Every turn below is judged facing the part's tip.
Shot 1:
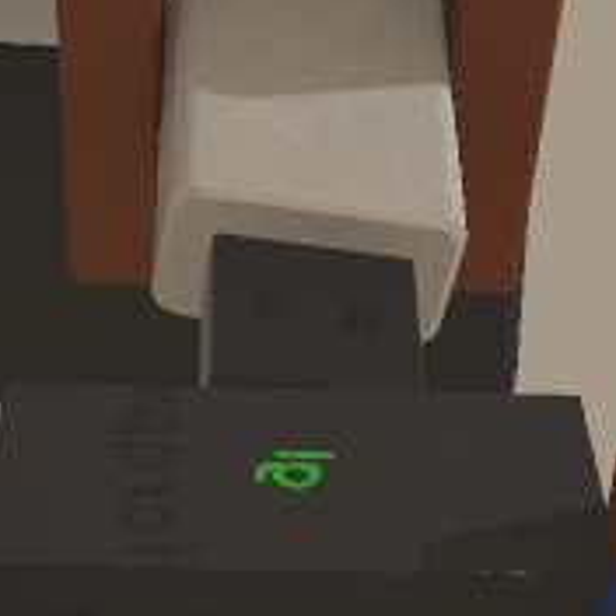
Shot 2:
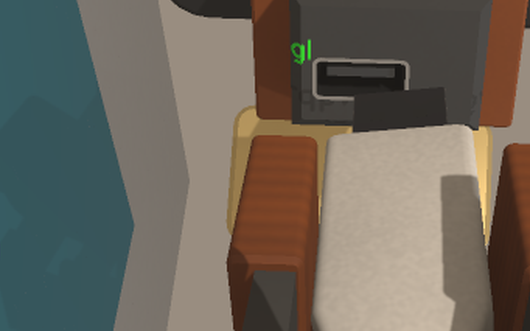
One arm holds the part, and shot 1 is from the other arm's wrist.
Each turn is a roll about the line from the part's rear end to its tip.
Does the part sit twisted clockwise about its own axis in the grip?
yes
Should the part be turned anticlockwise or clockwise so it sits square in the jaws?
anticlockwise
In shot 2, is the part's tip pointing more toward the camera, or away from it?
away
